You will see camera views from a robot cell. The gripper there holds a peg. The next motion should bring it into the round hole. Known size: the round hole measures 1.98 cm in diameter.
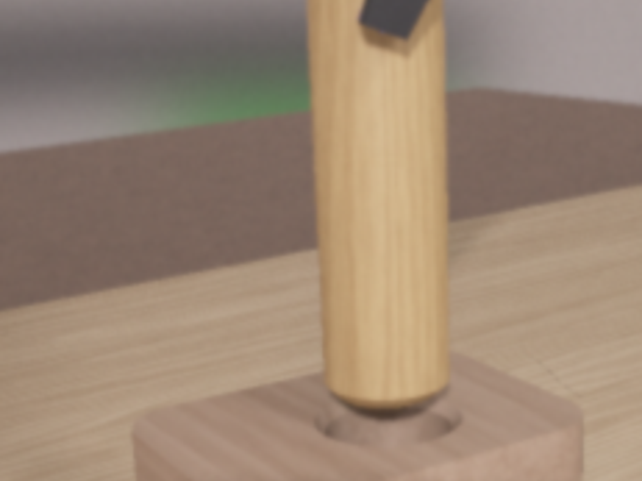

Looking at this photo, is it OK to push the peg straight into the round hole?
Yes. It's lined up and straight, so guide it straight in.
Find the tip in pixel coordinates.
(387, 390)
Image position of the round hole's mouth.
(388, 418)
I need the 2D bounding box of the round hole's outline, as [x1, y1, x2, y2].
[325, 396, 451, 442]
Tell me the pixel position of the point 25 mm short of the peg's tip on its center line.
(382, 232)
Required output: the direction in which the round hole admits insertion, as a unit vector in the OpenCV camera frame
[0.02, 0.96, 0.27]
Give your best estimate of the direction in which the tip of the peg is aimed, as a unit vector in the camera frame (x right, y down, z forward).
[0.02, 0.96, 0.28]
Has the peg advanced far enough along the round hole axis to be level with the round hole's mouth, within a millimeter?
no
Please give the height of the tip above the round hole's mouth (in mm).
4.7
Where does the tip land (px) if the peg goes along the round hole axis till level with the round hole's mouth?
(388, 418)
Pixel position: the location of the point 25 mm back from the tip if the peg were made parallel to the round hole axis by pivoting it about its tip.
(382, 232)
